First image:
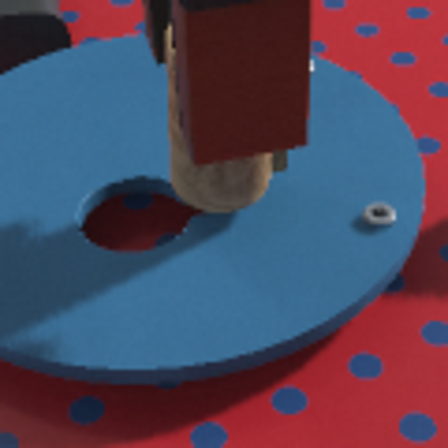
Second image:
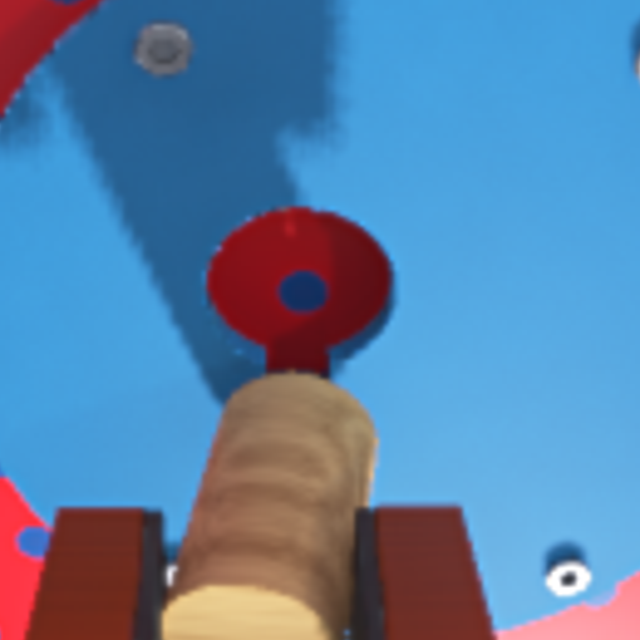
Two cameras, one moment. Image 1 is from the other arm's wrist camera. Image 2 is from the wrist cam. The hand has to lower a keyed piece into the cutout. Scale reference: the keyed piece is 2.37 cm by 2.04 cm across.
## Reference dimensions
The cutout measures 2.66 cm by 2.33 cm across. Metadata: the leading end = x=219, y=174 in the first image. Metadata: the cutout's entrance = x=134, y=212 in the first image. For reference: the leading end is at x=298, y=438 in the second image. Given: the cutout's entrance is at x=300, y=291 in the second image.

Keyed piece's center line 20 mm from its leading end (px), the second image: x=273, y=545
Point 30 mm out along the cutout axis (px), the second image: x=307, y=442
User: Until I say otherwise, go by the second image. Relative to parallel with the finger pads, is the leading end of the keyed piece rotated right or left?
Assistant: Right
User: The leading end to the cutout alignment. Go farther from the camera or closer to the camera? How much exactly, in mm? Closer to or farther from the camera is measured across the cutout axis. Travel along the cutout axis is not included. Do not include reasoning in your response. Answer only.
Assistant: 18.1 mm closer
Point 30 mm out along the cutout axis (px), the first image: x=120, y=91
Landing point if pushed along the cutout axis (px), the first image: x=221, y=196
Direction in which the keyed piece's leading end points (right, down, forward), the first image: [-0.02, 0.66, 0.75]
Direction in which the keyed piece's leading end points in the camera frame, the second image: [0.15, -0.65, 0.75]
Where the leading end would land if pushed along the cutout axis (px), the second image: x=297, y=410
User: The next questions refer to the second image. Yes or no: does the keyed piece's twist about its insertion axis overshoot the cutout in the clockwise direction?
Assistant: No
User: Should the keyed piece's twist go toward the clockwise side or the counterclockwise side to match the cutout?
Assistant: clockwise
